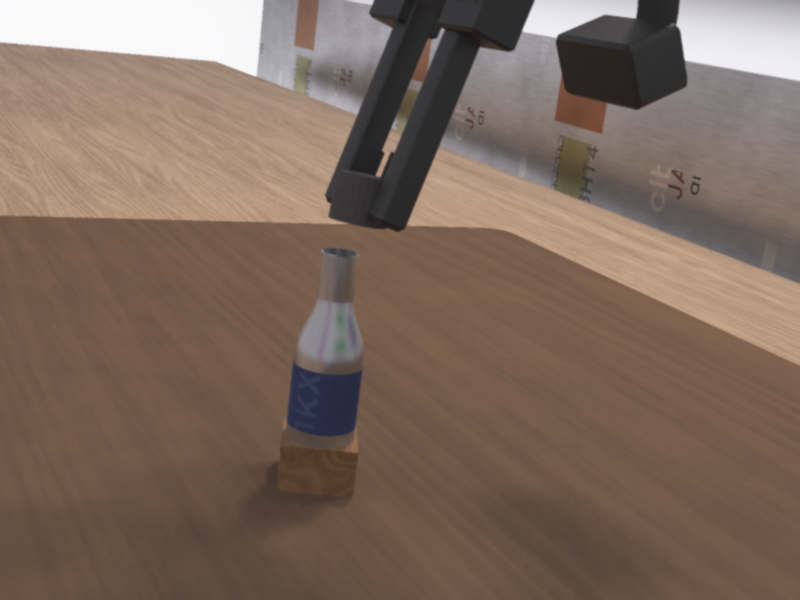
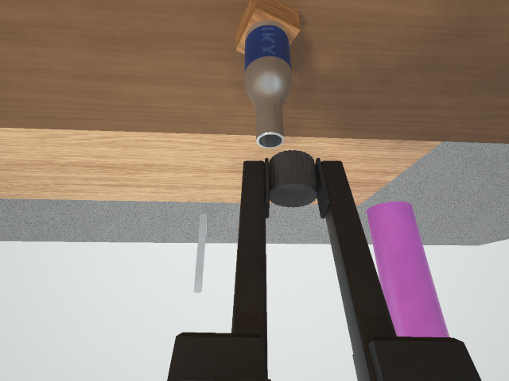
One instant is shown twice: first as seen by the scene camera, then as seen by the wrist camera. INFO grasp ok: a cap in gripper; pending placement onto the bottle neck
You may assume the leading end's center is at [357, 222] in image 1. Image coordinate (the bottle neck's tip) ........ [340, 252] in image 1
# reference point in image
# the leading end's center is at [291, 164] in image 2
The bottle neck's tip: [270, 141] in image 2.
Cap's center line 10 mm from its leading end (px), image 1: [364, 189]
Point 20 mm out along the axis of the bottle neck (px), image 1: [348, 187]
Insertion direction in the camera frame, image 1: [-0.12, 0.96, 0.26]
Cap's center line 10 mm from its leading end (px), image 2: [291, 186]
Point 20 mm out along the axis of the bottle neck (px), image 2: [271, 185]
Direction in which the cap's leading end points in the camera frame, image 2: [0.05, -0.85, 0.52]
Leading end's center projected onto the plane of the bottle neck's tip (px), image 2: [289, 140]
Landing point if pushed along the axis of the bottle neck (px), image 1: [353, 258]
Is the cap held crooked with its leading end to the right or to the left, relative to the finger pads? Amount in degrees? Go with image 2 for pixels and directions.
2 degrees right
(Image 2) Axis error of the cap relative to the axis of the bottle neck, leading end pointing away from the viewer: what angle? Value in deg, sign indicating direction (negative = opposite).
8
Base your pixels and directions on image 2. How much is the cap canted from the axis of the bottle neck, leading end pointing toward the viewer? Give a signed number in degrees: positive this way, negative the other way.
-8
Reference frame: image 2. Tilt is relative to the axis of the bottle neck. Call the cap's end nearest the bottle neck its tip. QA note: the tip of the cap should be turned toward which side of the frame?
Left
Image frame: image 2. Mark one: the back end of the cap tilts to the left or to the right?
left
